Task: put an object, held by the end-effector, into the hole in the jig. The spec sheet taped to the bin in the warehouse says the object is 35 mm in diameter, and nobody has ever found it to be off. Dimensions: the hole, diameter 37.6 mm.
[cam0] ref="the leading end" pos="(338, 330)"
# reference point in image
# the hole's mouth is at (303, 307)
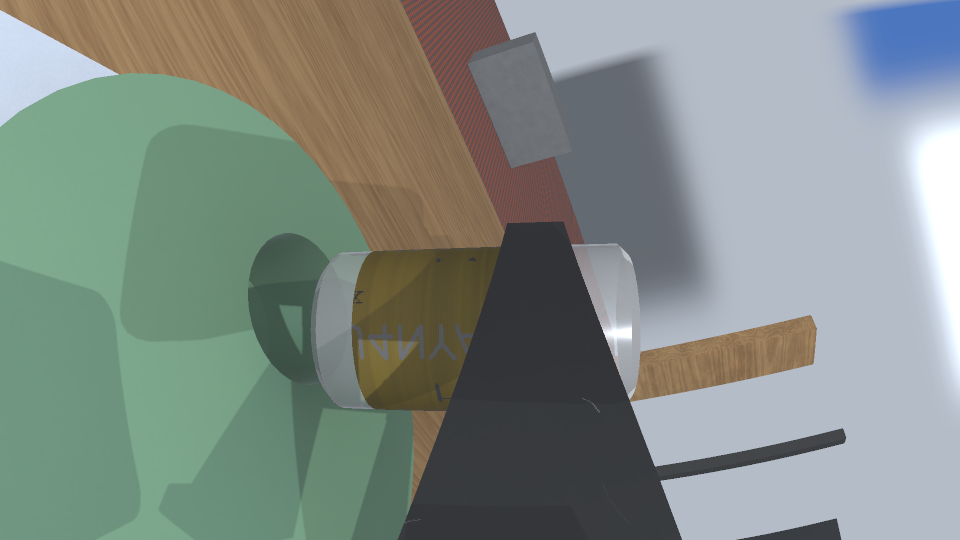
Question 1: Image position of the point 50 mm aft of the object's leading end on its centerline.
(563, 327)
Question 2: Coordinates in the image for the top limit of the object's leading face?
(336, 261)
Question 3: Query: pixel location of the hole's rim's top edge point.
(288, 233)
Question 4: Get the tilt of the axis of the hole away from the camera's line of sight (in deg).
51 degrees
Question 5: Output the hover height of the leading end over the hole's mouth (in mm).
12 mm
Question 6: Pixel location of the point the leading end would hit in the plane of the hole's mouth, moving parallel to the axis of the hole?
(300, 337)
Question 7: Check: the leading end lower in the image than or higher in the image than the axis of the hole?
lower
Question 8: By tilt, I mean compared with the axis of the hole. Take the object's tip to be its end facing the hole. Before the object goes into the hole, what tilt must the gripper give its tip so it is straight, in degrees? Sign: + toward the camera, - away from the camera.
-14°
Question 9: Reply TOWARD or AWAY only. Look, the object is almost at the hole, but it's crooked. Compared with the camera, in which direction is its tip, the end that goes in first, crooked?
TOWARD
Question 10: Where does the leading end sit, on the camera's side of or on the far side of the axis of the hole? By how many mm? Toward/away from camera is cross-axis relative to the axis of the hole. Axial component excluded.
camera's side, 3 mm
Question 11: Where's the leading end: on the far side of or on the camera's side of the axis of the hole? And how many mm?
camera's side, 3 mm
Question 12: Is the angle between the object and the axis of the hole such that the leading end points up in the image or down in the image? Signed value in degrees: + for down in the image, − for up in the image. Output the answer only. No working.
-11
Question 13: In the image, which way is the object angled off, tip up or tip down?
Tip up
